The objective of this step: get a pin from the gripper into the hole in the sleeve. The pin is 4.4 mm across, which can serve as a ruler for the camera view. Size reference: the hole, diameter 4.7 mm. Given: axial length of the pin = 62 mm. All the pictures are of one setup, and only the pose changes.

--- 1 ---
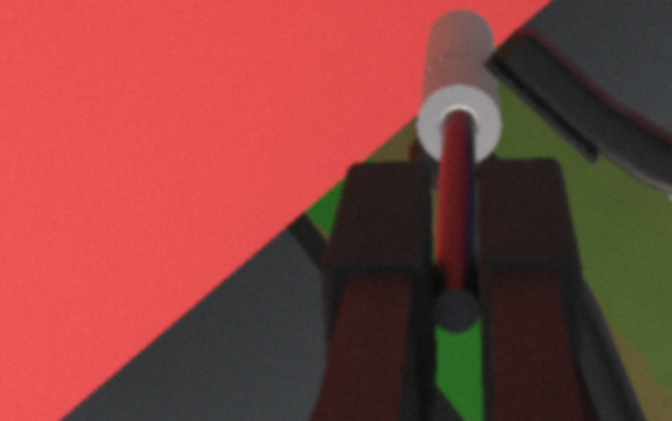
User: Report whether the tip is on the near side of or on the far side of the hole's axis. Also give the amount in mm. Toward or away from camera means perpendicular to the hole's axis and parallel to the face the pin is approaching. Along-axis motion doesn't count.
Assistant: 1.7 mm to the near side
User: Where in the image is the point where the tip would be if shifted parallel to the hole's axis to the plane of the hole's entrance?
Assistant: x=459, y=113
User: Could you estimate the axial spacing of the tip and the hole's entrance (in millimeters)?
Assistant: 6.5

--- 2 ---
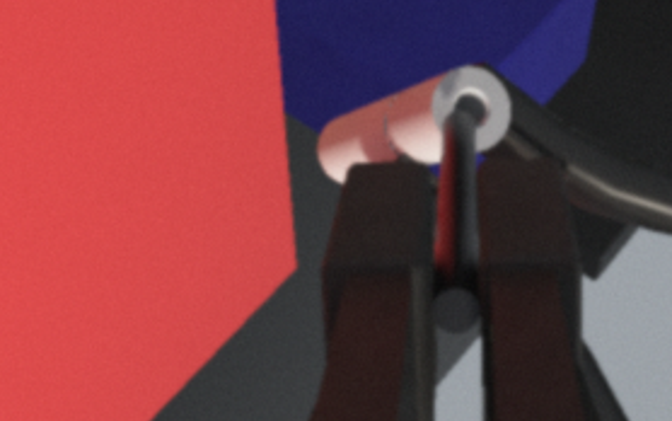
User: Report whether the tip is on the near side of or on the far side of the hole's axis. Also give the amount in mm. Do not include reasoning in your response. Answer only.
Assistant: 3.6 mm to the near side
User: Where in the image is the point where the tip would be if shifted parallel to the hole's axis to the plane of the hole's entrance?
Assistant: x=451, y=128
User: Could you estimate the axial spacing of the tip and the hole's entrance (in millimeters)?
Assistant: 2.5

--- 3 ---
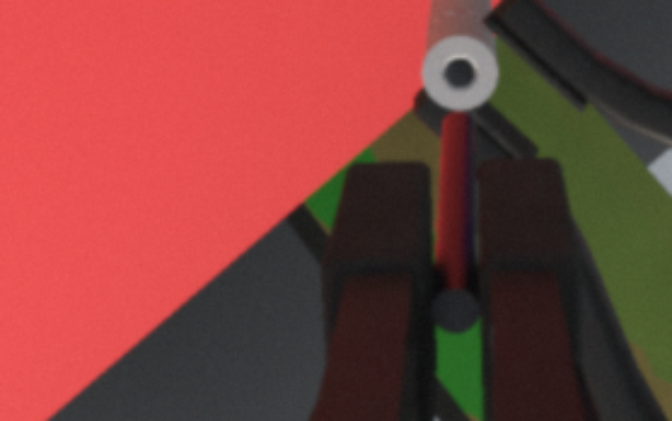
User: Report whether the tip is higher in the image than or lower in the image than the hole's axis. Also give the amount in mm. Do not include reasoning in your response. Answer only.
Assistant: 0.0 mm
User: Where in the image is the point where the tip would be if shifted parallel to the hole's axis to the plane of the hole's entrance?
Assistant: x=459, y=73
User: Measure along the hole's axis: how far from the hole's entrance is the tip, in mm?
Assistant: Can't tell exactly from nearly end-on: probably 24 to 48 mm. A side view would settle it.

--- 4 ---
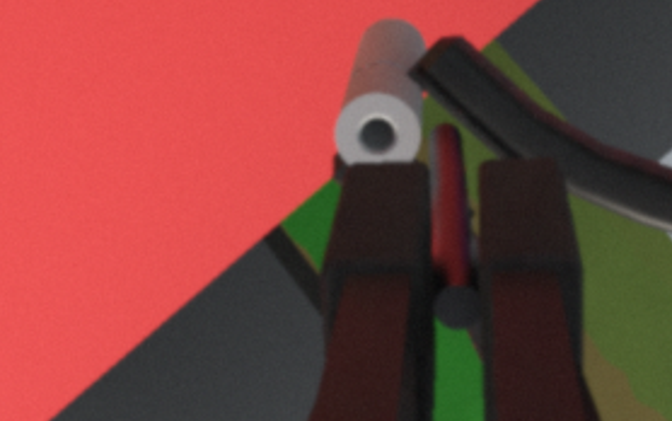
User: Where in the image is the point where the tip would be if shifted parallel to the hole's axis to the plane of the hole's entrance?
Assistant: x=445, y=135
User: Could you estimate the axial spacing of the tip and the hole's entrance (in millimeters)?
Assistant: 1.4

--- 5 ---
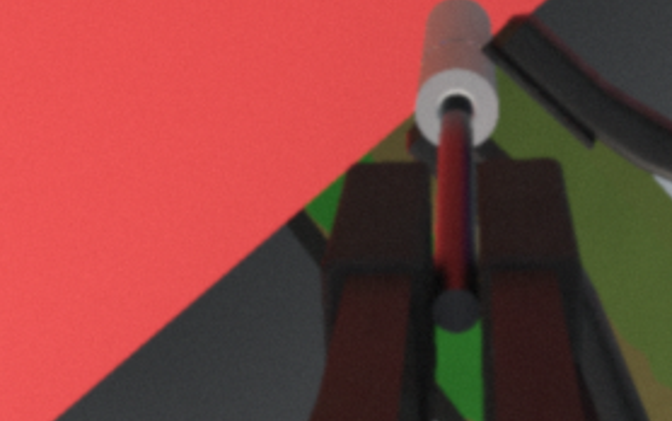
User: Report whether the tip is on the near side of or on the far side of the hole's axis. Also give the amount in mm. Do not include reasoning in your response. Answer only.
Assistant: 0.1 mm to the far side
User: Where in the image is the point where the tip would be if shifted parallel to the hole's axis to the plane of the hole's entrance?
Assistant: x=456, y=110
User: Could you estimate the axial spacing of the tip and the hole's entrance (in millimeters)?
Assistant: 7.9

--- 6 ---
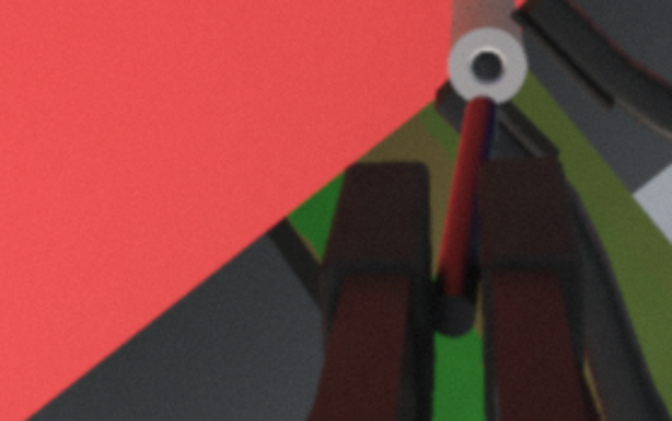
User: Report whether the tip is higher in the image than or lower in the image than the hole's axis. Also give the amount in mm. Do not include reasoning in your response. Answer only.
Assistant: 1.0 mm lower
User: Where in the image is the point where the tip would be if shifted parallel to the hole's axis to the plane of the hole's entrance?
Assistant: x=480, y=73
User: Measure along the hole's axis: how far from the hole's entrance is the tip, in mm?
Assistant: Can't tell exactly from nearly end-on: probably 17 to 40 mm. A side view would settle it.

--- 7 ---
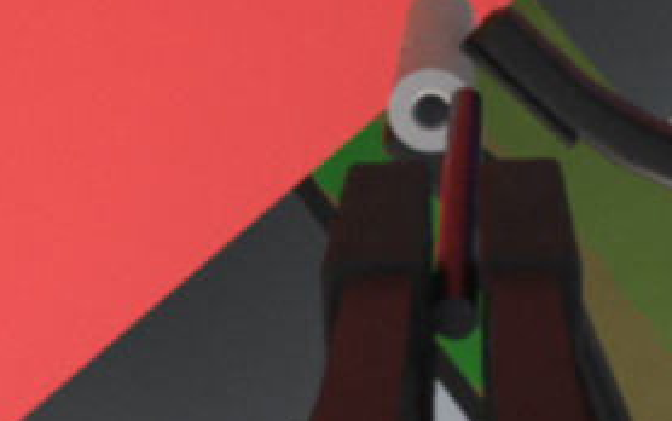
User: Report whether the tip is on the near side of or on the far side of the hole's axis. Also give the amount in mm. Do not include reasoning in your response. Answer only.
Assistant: 1.9 mm to the near side
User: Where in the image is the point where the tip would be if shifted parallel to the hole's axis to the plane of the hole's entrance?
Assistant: x=466, y=99
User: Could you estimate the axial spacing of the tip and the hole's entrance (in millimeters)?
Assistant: 1.6

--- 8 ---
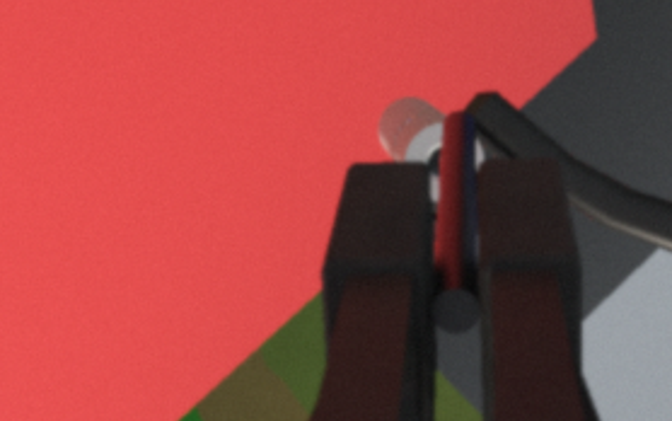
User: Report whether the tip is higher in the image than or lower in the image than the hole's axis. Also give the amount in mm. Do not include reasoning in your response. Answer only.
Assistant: 6.7 mm higher
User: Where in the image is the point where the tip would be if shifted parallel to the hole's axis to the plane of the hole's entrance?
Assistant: x=444, y=115
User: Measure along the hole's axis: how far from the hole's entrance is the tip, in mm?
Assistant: Can't tell exactly from nearly end-on: probably 12 to 34 mm. A side view would settle it.
